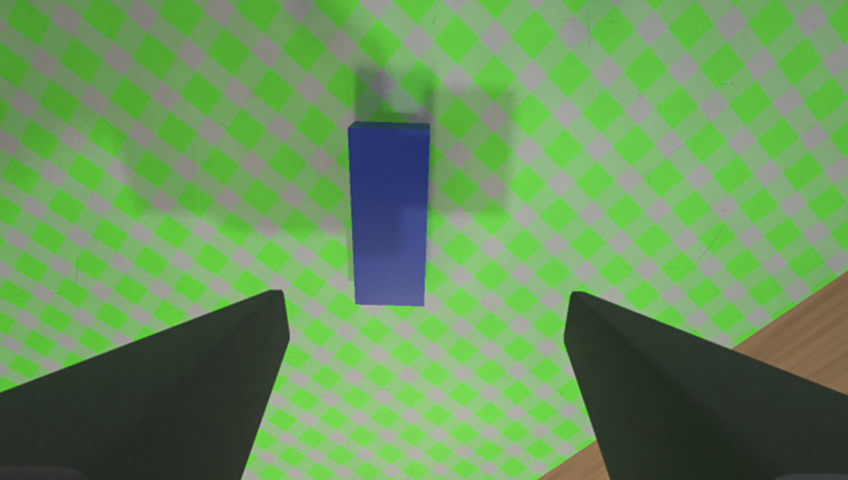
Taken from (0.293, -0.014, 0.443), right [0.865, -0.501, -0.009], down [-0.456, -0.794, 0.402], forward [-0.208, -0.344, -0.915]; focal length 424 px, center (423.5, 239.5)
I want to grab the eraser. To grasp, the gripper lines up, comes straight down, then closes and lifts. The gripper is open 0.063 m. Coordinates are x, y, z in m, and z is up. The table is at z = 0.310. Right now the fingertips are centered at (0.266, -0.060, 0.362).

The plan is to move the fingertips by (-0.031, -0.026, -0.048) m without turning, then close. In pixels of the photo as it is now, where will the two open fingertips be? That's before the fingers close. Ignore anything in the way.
(303, 328) and (476, 329)

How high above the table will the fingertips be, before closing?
0.005 m

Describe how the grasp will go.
The fingers miss it, and close on air.

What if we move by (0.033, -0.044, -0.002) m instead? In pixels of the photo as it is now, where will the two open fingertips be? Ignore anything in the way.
(504, 384) and (758, 386)

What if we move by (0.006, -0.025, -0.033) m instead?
(382, 304) and (584, 305)

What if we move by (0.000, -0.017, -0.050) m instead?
(361, 269) and (542, 270)

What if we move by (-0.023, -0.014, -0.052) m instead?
(304, 287) and (479, 288)

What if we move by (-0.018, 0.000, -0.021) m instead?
(257, 299) and (482, 300)

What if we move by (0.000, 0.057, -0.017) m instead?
(149, 76) and (440, 77)

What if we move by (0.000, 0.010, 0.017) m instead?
(222, 326) and (573, 328)
